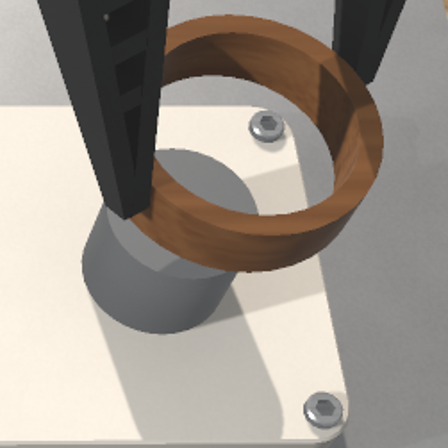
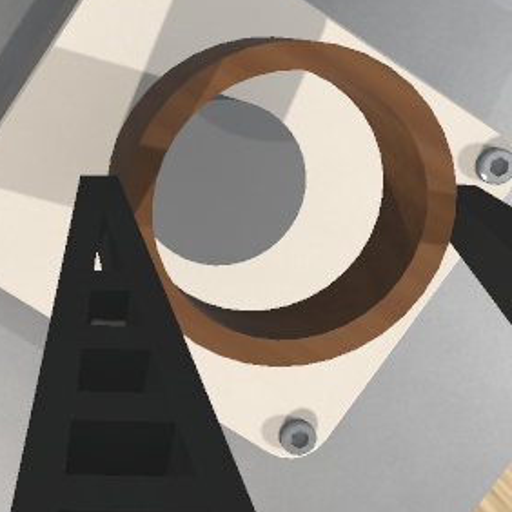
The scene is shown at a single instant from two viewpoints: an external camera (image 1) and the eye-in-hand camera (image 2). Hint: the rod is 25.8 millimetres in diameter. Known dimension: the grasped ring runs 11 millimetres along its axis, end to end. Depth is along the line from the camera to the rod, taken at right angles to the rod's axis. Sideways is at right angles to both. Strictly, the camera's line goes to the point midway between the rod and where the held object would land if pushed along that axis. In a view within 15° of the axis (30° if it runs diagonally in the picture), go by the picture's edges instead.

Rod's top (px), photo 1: (182, 212)
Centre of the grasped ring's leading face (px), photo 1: (228, 162)
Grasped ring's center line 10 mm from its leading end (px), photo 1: (246, 126)
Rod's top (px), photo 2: (221, 183)
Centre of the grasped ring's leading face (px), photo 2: (257, 189)
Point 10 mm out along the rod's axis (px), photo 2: (243, 196)
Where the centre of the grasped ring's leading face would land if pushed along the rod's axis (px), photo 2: (216, 166)
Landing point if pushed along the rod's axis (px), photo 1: (197, 220)
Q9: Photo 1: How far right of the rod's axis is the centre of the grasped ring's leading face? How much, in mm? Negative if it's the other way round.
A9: +2.8
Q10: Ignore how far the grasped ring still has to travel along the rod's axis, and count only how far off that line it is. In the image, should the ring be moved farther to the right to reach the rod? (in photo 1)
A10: No
